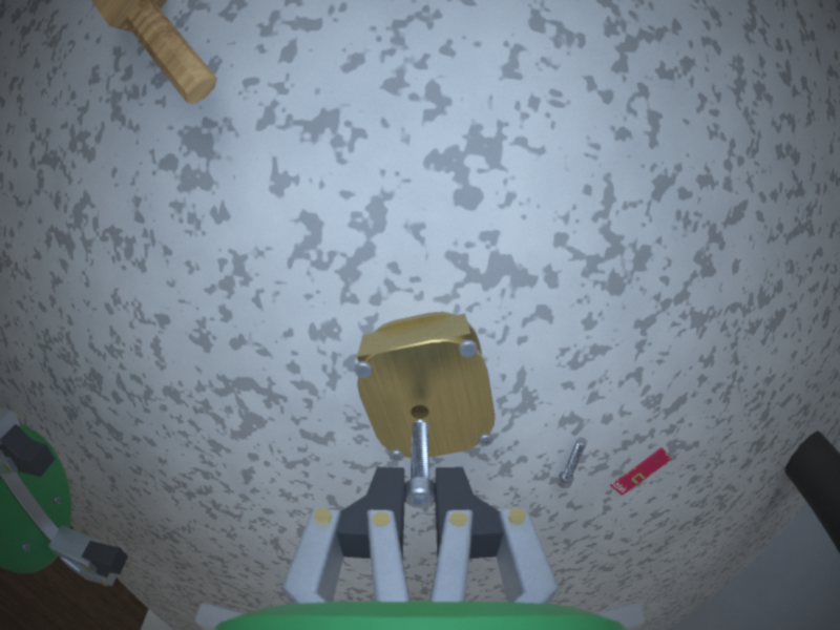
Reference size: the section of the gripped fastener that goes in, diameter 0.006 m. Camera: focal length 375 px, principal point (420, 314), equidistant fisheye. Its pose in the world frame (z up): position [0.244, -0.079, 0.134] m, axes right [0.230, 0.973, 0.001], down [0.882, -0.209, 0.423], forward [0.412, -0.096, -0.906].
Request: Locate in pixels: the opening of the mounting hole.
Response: (419, 412)
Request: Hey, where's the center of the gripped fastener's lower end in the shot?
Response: (420, 426)
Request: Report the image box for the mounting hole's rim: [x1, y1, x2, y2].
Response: [410, 405, 428, 418]
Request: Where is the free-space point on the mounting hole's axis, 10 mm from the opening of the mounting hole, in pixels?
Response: (419, 429)
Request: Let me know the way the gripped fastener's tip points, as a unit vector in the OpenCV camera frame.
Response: [0.00, -0.41, 0.91]
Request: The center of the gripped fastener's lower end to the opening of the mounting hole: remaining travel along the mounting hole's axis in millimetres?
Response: 9.1 mm
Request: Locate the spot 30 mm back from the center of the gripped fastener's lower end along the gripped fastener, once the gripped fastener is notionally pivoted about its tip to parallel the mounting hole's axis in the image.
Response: (420, 491)
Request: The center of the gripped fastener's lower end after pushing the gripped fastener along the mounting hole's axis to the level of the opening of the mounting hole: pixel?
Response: (420, 410)
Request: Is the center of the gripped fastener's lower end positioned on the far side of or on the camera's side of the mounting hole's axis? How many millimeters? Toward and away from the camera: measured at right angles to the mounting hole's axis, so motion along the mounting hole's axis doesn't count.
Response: camera's side, 0.8 mm
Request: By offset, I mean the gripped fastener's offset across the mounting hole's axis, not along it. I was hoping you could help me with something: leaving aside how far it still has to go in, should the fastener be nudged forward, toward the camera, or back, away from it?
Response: back
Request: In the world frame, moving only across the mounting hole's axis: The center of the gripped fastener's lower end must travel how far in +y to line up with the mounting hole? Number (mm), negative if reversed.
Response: -0.3
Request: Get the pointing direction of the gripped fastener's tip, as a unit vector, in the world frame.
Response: [0.01, 0.00, -1.00]
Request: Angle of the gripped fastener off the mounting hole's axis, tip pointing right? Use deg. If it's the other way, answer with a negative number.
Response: 0
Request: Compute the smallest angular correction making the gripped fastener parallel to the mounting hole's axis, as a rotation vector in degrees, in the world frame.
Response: [0, 1, 0]
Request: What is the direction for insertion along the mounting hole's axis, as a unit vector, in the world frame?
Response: [0.00, 0.00, -1.00]
